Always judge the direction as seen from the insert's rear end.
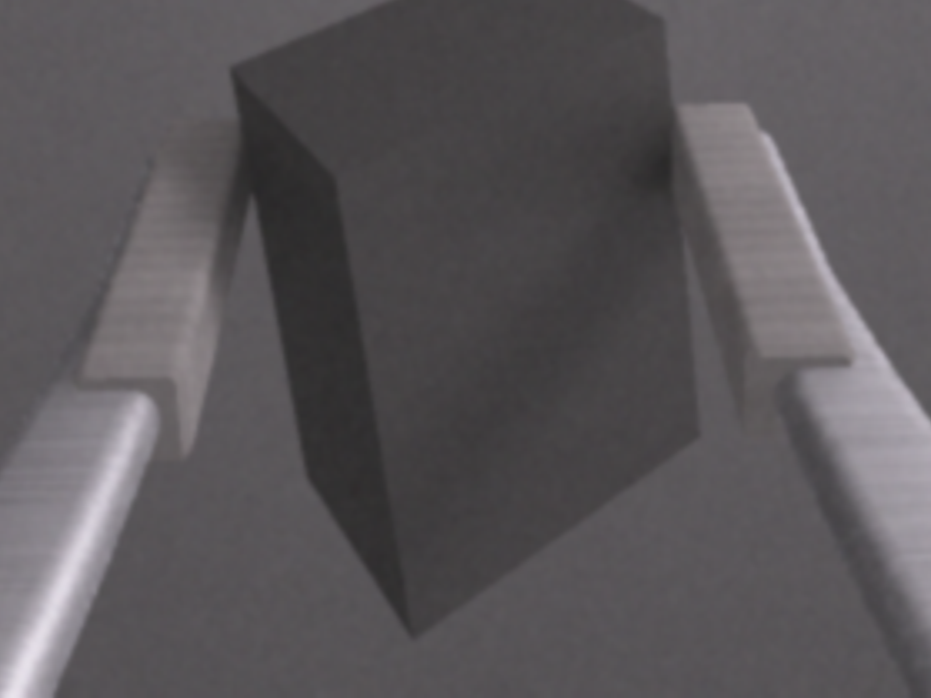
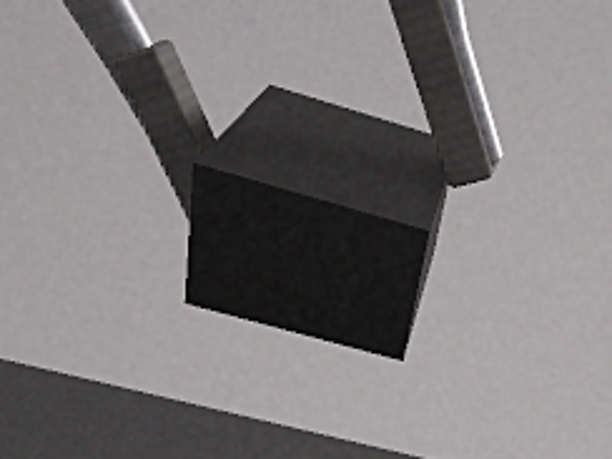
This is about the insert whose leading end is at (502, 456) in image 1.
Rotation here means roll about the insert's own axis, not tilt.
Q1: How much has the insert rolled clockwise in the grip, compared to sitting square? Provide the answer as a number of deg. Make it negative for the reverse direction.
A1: -32
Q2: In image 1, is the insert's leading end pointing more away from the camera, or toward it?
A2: Away
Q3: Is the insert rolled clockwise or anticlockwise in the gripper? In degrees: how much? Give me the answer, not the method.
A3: Anticlockwise, 32°
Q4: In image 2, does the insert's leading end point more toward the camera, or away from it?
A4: Toward
